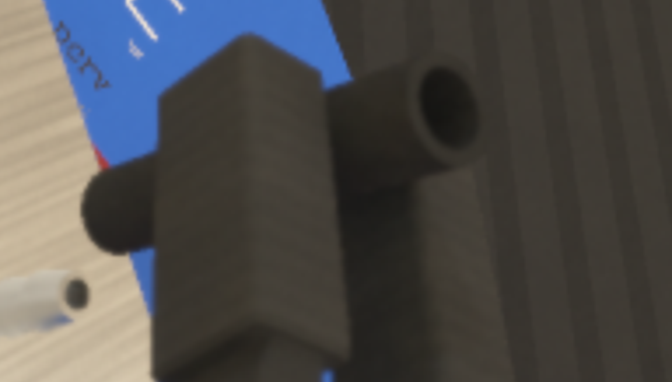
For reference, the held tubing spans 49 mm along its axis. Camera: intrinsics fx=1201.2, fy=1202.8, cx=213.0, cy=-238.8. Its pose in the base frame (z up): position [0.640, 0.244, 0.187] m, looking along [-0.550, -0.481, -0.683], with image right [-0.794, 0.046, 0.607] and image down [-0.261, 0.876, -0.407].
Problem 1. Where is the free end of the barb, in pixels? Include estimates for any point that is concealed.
(77, 294)
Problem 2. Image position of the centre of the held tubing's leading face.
(115, 211)
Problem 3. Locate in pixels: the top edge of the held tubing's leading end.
(107, 168)
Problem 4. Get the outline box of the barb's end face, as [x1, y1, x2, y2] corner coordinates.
[57, 269, 97, 320]
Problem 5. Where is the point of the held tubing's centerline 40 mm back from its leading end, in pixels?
(368, 132)
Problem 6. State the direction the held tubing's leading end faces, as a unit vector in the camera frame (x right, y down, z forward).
[-0.58, 0.42, 0.70]
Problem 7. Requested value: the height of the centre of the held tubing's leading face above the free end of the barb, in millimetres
1.1 mm
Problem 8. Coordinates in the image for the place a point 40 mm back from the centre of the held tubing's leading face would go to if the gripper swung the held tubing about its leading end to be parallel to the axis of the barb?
(381, 138)
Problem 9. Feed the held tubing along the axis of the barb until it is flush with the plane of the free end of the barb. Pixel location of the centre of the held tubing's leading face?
(110, 212)
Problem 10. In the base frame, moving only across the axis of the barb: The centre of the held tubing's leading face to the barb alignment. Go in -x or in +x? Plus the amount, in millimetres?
+x, 4.0 mm
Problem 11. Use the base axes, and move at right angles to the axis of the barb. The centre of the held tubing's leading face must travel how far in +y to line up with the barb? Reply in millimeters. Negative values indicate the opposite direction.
+8.1
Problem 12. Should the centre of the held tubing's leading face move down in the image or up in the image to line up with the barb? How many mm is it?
Down, 7.0 mm
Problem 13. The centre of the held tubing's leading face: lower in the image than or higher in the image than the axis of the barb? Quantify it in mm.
Higher, 7.0 mm
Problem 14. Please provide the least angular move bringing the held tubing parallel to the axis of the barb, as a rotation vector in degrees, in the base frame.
[0, -2, 0]
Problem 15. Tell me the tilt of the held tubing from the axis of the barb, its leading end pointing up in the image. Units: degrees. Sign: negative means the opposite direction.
-0.9
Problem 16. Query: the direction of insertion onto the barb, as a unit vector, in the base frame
[0.00, 0.00, -1.00]
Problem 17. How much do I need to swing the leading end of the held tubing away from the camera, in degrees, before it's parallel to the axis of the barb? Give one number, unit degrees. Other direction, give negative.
-1.9
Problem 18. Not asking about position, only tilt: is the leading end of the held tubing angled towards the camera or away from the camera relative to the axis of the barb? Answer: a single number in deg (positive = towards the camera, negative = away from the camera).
-1.9
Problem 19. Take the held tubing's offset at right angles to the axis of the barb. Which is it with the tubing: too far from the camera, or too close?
Too far from the camera, 5.6 mm.
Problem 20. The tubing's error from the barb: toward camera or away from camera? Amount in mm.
Away from camera, 5.6 mm.
